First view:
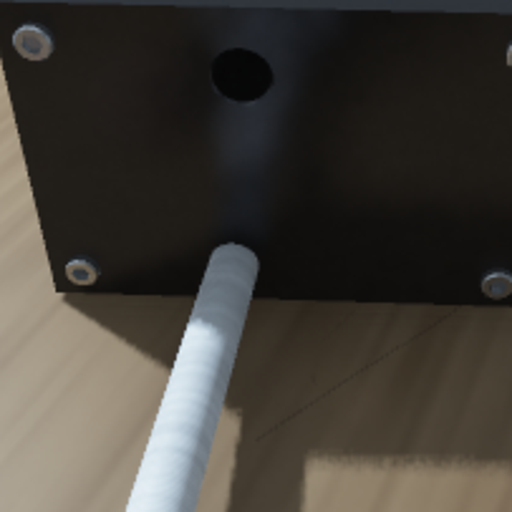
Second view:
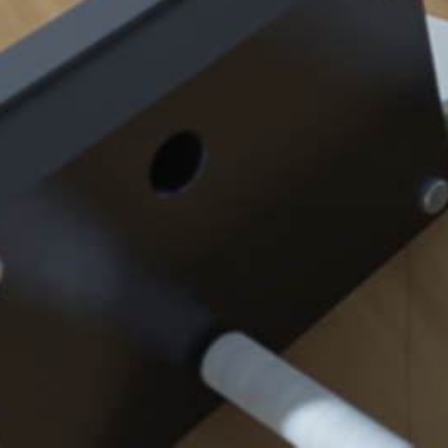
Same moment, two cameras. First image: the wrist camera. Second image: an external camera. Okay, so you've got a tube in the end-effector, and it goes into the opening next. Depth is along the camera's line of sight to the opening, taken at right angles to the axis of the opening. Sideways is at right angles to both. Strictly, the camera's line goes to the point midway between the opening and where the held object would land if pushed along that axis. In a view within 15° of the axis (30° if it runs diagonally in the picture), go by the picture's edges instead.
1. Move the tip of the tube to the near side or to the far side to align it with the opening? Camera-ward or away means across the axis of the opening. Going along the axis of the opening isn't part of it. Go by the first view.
Near side
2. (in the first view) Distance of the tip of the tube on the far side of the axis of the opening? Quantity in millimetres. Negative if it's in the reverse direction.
+31.8
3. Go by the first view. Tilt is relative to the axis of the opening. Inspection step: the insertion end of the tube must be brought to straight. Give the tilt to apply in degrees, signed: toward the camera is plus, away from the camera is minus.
2.4°
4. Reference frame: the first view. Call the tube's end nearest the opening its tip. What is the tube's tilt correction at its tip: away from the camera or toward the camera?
The tip needs 2.4° toward the camera.
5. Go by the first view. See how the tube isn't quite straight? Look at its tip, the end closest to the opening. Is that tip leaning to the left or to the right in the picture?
Right
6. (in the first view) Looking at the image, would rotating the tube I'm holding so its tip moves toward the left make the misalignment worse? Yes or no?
No
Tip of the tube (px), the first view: (234, 263)
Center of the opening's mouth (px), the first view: (241, 77)
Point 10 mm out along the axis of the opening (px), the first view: (230, 114)
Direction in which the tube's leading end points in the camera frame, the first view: [0.08, -0.56, 0.83]
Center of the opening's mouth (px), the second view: (178, 163)
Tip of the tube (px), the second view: (226, 359)
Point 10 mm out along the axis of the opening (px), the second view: (230, 194)
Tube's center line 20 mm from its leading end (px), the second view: (323, 425)
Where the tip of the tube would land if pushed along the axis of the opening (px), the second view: (216, 353)
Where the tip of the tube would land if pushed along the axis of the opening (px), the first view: (236, 255)
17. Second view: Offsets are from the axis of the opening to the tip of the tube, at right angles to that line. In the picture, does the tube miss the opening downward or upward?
It misses downward in the picture.
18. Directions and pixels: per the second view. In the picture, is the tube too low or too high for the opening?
It's too low in the picture.
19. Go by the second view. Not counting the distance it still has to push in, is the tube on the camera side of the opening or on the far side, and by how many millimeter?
On the far side, 27.0 mm.
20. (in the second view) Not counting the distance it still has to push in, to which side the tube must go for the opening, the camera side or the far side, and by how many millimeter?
To the camera side, 27.0 mm.
